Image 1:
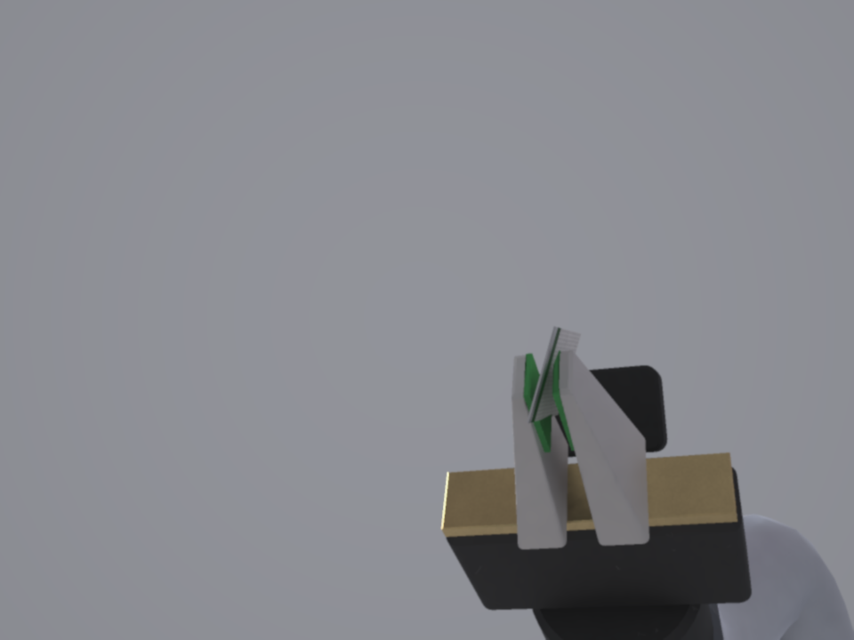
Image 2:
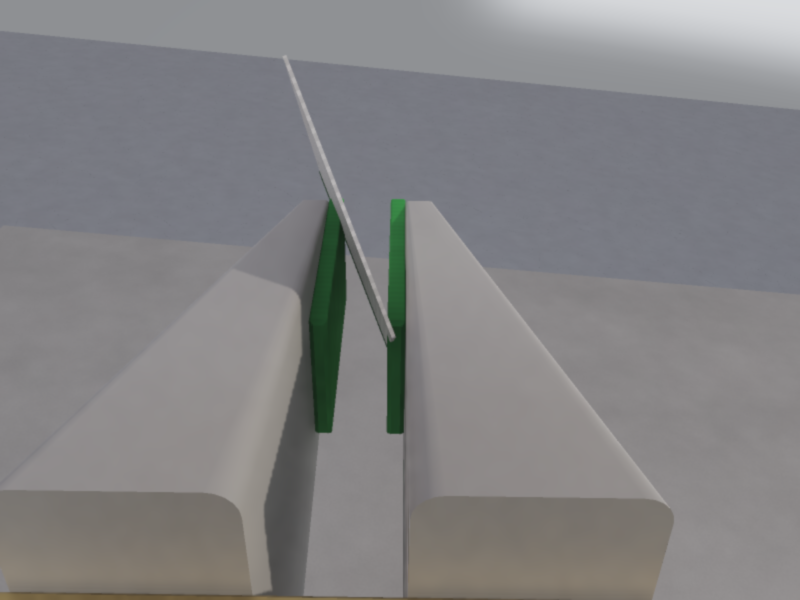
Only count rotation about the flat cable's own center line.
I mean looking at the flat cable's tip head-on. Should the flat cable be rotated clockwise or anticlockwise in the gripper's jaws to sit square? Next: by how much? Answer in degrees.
anticlockwise, 22°
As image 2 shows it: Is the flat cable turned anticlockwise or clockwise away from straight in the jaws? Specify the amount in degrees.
anticlockwise, 22°
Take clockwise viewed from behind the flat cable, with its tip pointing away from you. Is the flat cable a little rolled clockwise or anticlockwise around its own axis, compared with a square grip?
anticlockwise
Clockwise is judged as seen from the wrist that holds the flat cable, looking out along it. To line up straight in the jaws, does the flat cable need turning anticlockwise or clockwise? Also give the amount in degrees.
clockwise, 22°
